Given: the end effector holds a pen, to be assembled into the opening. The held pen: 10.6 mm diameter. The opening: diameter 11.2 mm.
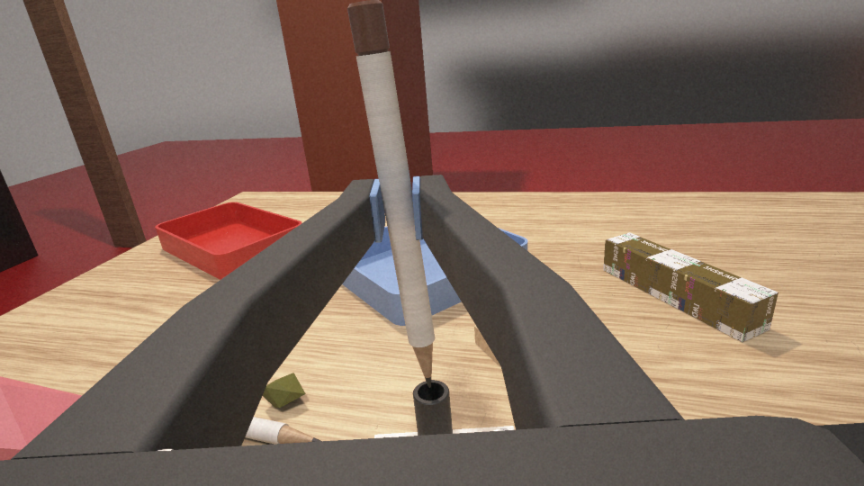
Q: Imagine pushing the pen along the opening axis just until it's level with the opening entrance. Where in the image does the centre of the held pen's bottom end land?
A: x=430, y=392

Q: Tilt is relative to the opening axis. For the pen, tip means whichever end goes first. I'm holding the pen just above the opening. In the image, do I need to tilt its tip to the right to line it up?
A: No

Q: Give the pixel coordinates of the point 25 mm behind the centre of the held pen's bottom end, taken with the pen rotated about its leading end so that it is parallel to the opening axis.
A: x=424, y=335

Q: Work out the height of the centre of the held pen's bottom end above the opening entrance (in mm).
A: 3.2

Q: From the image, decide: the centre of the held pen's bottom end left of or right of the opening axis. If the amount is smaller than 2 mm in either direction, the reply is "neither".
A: neither

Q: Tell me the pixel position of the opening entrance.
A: x=430, y=391

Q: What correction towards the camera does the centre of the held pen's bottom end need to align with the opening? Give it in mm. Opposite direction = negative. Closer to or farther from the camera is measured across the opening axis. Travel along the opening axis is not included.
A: -0.9

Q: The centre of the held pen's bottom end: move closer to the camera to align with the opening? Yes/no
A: no

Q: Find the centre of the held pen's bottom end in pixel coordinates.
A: x=429, y=386

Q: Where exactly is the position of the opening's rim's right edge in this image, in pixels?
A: x=444, y=389

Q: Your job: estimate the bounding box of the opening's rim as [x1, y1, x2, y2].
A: [417, 382, 444, 400]
